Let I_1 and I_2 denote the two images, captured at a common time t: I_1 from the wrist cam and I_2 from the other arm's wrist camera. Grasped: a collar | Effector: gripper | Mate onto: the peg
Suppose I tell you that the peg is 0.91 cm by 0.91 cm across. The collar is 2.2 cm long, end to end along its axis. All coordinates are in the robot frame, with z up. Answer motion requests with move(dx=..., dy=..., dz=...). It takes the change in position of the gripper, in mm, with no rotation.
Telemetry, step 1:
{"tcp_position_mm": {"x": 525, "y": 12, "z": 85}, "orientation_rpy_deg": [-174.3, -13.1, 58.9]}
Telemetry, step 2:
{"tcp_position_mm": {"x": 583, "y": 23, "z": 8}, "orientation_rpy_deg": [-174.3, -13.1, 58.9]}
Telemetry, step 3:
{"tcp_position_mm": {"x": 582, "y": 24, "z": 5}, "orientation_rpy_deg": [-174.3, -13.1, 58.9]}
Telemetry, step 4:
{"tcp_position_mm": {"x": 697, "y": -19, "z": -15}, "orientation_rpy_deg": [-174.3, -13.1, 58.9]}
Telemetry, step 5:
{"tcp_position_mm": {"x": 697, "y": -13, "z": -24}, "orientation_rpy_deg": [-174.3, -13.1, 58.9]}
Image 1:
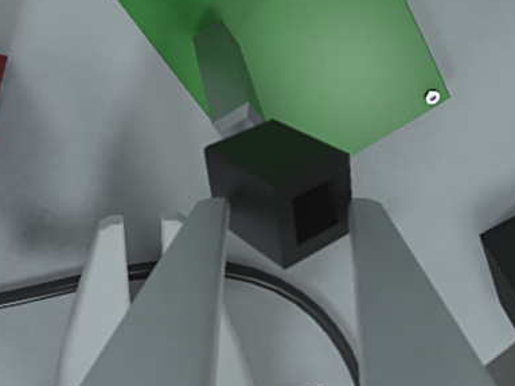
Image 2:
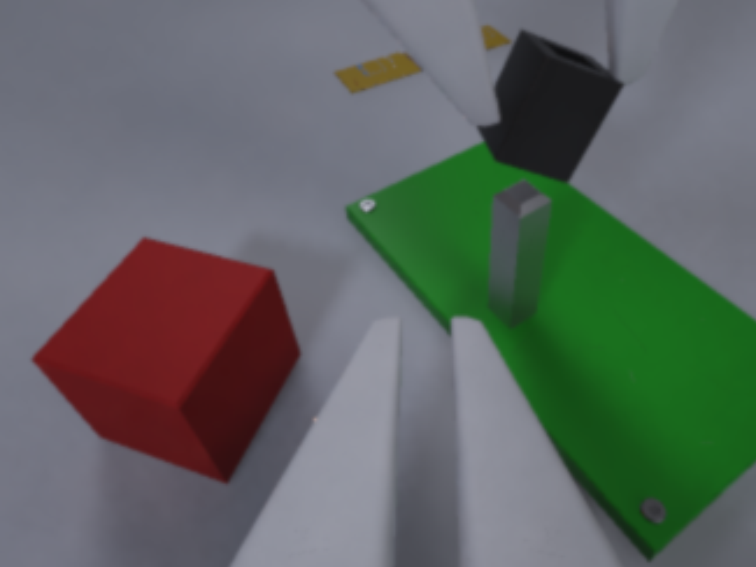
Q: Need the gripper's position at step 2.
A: {"x": 583, "y": 23, "z": 8}
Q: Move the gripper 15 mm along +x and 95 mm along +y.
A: move(dx=15, dy=95, dz=0)
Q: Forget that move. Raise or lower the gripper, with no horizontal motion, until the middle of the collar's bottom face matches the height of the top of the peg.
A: move(dx=0, dy=0, dz=-11)
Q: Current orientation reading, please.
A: [-174.3, -13.1, 58.9]
